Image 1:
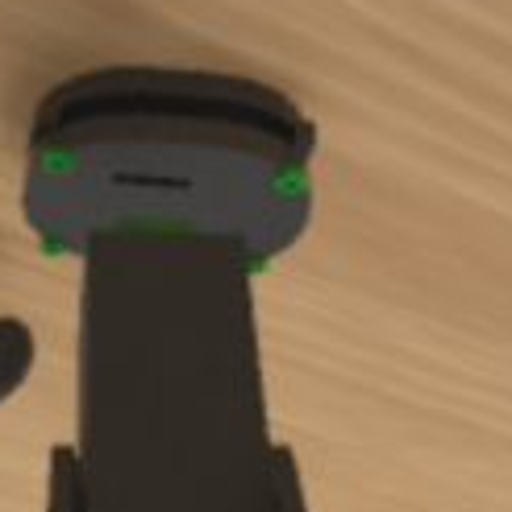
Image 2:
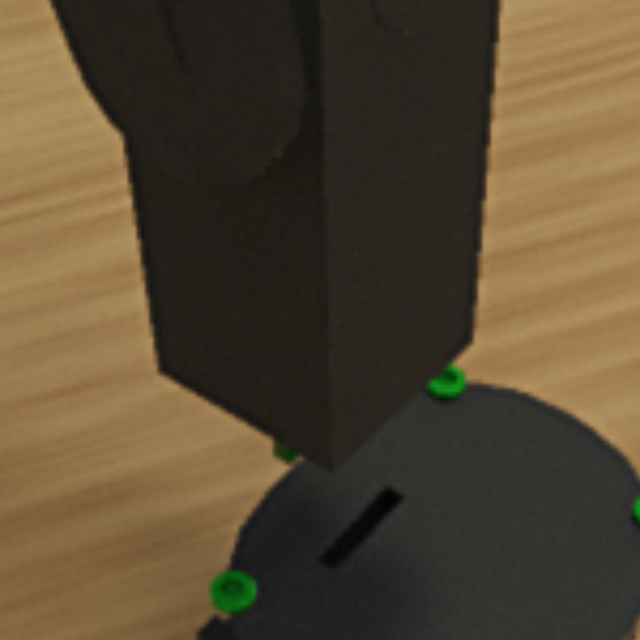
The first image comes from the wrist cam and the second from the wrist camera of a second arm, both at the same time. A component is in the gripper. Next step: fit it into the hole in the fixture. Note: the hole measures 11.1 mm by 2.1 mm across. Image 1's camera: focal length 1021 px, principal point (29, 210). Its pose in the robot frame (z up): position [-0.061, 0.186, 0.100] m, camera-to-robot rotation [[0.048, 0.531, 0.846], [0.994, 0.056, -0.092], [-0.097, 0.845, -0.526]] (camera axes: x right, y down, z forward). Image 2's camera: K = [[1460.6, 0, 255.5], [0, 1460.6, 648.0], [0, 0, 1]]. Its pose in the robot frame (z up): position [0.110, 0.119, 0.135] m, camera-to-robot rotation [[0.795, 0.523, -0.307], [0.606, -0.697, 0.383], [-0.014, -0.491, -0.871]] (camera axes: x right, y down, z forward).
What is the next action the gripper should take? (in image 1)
Tilt the component's rear end 4° to the left and 6° away from the viewer, pivoting on its tip. Shift the component 5.7 mm away from the viewer. Then push it straight in.
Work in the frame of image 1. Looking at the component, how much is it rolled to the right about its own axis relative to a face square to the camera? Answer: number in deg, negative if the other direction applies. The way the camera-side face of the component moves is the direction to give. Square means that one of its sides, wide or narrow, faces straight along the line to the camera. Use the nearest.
8
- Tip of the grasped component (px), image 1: (153, 222)
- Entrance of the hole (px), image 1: (152, 181)
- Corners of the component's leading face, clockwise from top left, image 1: (117, 217), (191, 219), (189, 227), (116, 224)
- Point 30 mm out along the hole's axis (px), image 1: (144, 364)
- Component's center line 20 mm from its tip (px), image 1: (160, 345)
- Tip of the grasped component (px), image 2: (318, 430)
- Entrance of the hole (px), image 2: (360, 527)
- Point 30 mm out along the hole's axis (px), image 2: (378, 319)
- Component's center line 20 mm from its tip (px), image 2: (312, 260)
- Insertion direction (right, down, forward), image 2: [0.01, 0.49, 0.87]
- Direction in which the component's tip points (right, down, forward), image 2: [0.06, 0.59, 0.81]
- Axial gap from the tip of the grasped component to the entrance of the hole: 10.7 mm
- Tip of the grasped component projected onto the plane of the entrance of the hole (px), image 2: (315, 496)
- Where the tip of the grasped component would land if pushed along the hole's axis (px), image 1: (156, 159)
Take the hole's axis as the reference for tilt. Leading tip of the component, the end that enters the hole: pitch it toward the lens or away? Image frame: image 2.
Away
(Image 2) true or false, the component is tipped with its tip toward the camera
true
